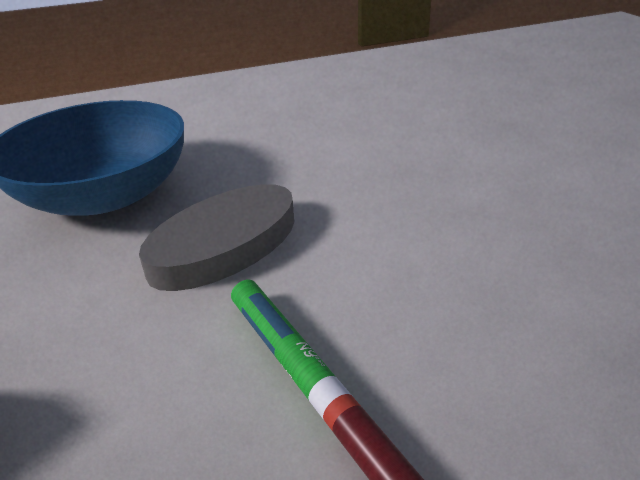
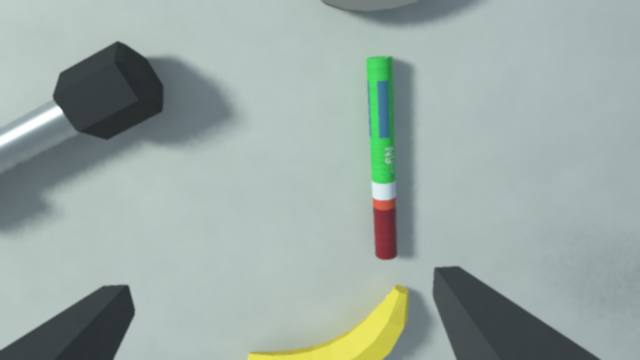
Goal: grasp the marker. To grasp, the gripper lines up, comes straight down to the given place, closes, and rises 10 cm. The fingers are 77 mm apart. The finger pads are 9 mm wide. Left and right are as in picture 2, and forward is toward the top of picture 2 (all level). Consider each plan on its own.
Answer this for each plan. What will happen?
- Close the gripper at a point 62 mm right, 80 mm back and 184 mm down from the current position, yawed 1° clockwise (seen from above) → A finger hits the table on the way in.
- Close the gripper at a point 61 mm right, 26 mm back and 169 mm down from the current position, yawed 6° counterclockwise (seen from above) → It's held firmly, and lifts cleanly.
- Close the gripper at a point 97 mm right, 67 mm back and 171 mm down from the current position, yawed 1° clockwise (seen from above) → A finger hits the marker on the way in.
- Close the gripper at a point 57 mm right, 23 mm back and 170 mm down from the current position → It's held firmly, and lifts cleanly.
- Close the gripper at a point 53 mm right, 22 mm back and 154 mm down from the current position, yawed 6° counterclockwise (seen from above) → The fingers miss it, and close on air.
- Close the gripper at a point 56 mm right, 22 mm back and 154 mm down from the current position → The fingers miss it, and close on air.
